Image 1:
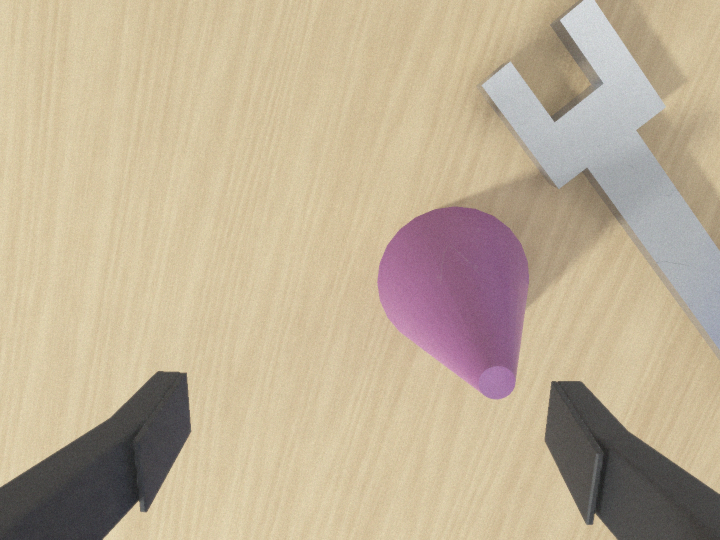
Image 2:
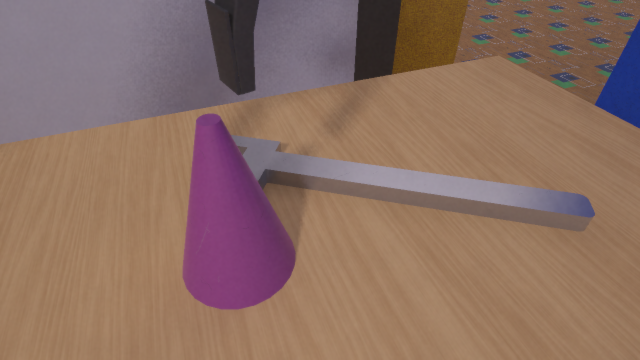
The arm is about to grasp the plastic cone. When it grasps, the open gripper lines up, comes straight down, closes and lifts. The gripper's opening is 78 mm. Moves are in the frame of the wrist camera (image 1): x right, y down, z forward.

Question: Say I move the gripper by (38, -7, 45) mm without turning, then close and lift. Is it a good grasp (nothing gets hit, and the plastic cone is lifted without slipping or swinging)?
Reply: Yes.

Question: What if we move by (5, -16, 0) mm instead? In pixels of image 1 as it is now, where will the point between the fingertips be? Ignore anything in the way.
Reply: (389, 334)

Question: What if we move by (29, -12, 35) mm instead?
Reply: (470, 332)

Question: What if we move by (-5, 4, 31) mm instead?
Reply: (345, 393)

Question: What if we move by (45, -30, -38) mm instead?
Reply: (663, 266)

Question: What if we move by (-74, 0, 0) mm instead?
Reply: (29, 406)

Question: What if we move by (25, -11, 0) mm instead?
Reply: (481, 354)
